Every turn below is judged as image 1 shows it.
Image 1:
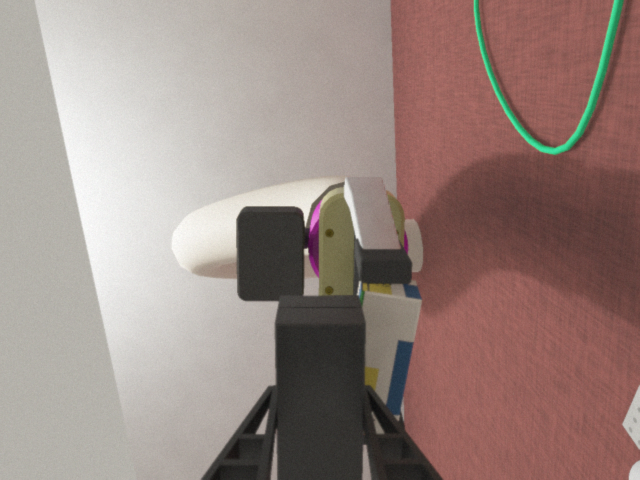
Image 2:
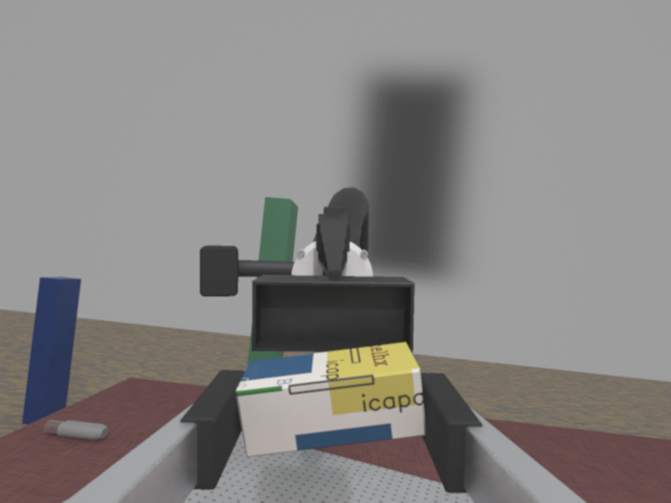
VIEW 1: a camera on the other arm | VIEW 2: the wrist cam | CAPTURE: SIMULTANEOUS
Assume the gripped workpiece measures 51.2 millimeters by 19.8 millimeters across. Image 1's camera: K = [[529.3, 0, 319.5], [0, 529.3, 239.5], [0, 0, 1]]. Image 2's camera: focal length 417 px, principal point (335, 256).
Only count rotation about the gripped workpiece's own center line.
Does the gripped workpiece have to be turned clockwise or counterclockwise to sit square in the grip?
Counterclockwise
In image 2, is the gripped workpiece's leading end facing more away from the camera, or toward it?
Away
